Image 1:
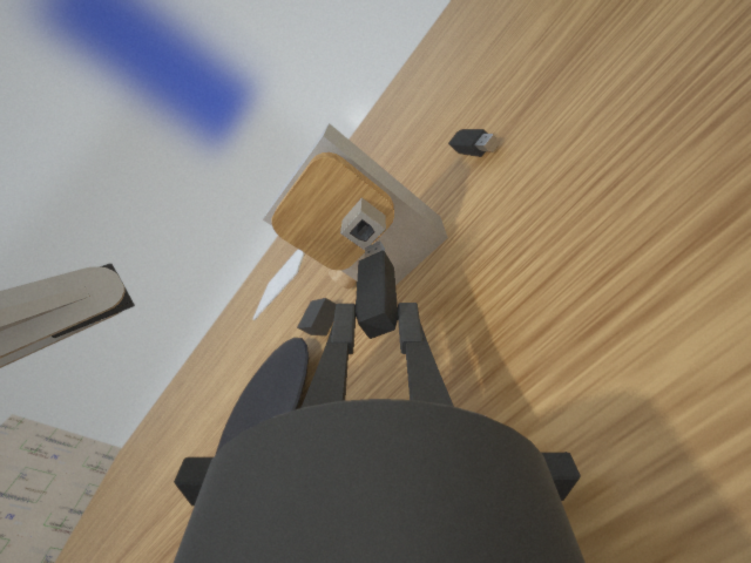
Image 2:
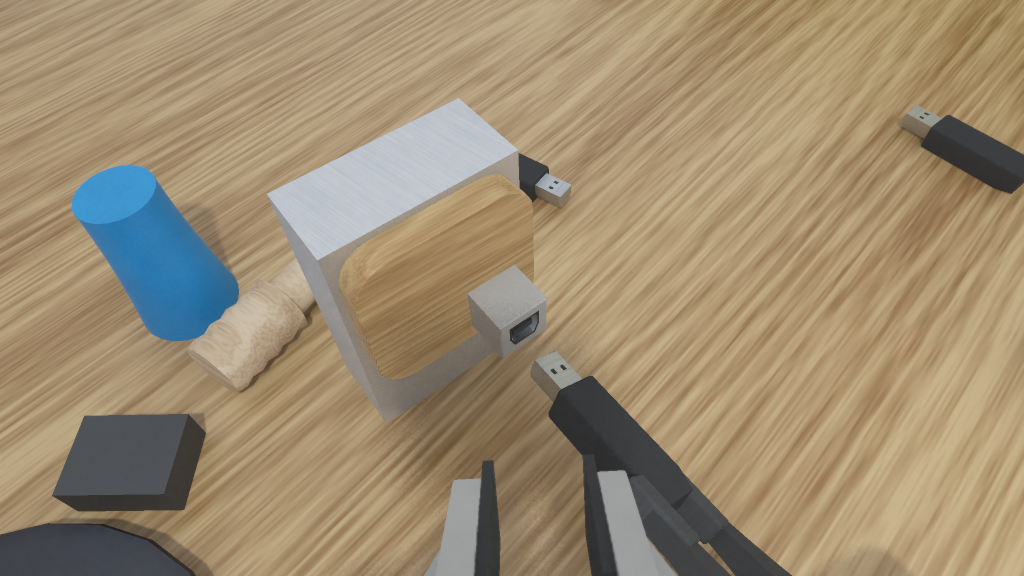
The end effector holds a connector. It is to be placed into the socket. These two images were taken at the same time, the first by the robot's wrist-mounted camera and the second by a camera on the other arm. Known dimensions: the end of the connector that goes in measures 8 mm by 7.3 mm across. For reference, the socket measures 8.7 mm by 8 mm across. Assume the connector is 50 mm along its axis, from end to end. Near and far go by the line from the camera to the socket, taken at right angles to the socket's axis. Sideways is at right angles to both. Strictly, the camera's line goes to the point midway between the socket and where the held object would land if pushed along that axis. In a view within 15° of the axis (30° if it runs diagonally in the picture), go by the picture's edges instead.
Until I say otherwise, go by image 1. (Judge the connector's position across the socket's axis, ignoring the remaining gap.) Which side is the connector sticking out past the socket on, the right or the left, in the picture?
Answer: right
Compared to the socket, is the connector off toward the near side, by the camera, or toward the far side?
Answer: Toward the far side, 5.4 mm.
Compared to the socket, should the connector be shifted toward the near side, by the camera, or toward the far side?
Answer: Toward the near side, 5.4 mm.
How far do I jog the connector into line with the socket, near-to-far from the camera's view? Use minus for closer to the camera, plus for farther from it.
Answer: -5.4 mm
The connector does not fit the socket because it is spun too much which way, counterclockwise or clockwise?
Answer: clockwise
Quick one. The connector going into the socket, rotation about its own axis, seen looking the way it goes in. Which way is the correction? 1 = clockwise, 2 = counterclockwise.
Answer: 2
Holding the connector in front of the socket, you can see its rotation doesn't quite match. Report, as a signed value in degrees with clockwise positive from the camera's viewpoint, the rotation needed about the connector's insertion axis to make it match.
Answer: -22 degrees
